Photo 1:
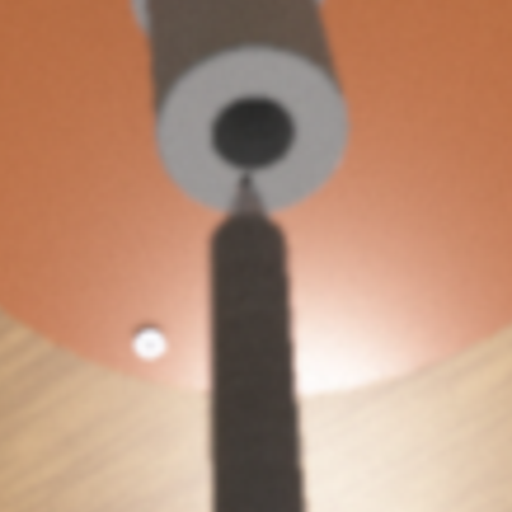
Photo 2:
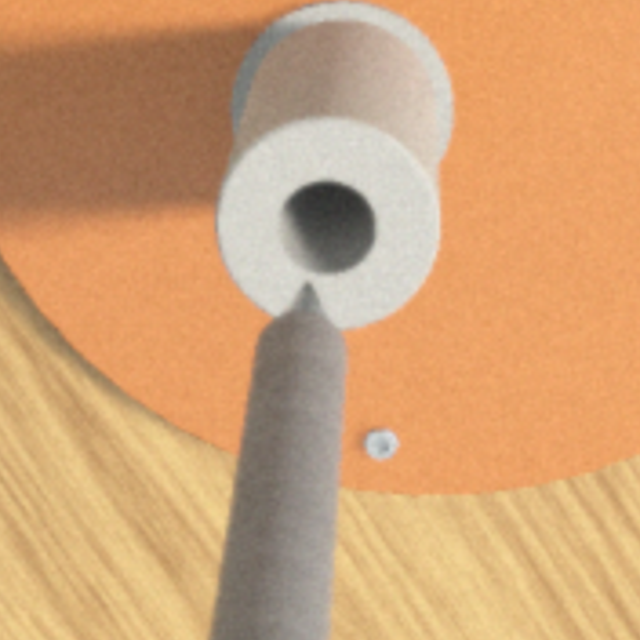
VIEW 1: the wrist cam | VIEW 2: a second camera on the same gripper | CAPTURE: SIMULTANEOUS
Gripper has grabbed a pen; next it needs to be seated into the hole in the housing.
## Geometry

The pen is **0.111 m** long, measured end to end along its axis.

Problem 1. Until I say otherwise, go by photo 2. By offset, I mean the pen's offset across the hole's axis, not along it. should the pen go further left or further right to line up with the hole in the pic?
further right

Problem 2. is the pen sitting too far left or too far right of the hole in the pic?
too far left

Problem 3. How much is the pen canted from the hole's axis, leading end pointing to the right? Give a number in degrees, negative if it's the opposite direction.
-0.8

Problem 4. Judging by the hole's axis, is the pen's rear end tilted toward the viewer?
no

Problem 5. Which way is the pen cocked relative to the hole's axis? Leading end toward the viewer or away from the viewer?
toward

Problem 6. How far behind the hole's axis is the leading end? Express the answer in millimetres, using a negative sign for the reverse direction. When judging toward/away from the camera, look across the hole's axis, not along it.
1.9

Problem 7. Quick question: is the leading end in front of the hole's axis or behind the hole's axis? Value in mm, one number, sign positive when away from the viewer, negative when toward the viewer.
1.9
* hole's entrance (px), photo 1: (253, 133)
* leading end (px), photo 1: (245, 176)
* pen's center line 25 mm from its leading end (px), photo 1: (250, 302)
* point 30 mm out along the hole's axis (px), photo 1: (277, 271)
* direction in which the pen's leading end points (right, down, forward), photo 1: [-0.08, -0.51, 0.86]
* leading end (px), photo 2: (308, 285)
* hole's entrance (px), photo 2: (327, 227)
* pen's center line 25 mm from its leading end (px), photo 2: (295, 408)
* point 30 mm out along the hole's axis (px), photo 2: (312, 340)
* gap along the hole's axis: 12.0 mm
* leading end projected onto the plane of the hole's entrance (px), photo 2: (314, 243)
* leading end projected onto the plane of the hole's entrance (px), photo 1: (237, 125)

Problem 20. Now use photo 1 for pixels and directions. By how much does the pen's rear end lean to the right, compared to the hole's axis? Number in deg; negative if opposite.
-3.6
